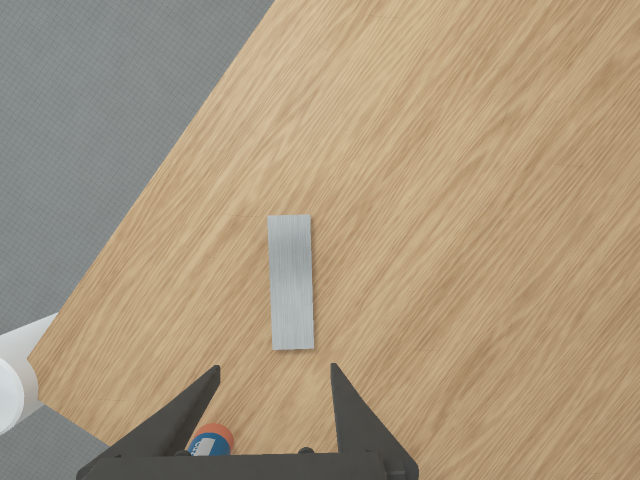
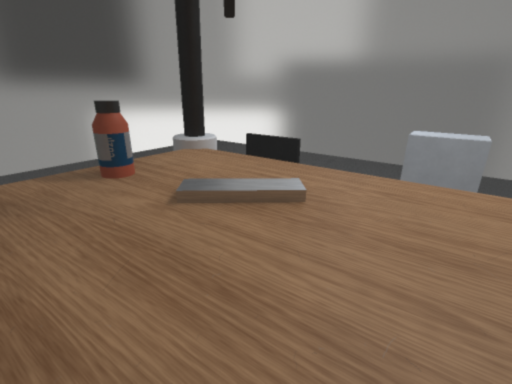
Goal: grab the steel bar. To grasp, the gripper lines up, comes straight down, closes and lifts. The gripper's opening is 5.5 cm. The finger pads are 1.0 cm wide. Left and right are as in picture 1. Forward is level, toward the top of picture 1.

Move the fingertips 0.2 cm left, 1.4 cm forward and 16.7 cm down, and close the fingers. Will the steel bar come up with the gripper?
Yes
